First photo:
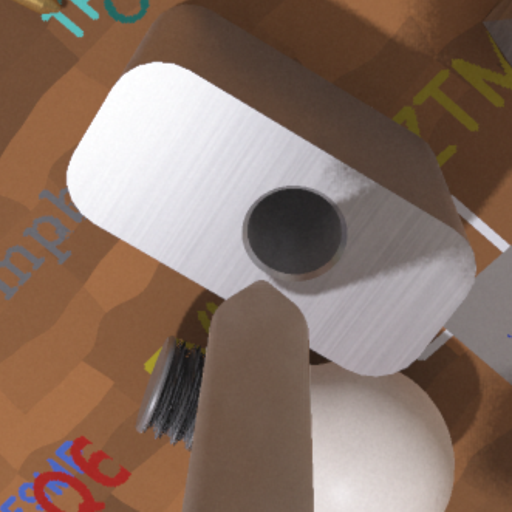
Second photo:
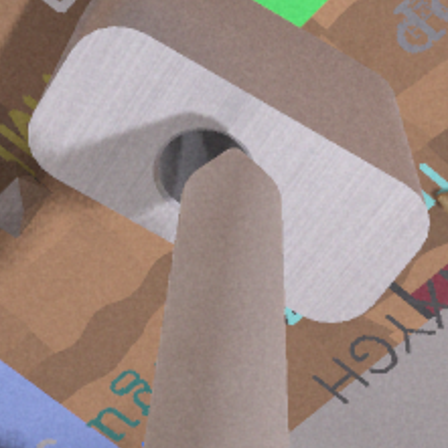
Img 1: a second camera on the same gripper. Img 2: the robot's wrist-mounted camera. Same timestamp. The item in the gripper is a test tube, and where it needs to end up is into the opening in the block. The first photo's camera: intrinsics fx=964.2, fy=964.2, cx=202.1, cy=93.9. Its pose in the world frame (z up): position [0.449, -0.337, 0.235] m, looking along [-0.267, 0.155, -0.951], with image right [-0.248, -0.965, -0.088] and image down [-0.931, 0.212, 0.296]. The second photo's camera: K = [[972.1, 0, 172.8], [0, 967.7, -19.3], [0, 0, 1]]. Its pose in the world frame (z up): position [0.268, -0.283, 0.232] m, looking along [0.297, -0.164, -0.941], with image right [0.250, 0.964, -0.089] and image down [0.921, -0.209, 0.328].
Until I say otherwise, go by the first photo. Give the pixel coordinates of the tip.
(261, 290)
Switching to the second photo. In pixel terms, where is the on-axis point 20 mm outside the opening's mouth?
(198, 228)
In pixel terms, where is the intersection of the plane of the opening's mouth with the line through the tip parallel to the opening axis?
(235, 138)
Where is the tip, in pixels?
(234, 158)
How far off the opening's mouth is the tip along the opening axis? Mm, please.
8.2 mm
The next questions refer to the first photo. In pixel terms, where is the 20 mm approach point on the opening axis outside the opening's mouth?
(294, 281)
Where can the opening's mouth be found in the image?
(294, 234)
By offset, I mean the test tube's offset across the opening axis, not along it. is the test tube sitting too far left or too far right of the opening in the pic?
too far left
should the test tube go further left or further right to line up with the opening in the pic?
further right
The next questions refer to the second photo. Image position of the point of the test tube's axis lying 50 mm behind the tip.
(223, 327)
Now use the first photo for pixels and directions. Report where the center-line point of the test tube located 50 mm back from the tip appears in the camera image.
(251, 454)
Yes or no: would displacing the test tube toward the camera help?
Yes
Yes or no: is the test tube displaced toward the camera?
No
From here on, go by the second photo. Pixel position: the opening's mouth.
(204, 173)
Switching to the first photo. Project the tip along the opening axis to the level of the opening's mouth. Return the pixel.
(262, 270)
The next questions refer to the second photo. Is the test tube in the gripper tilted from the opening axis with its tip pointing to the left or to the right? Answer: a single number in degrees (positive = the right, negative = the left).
0
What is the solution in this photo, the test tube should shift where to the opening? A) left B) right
A
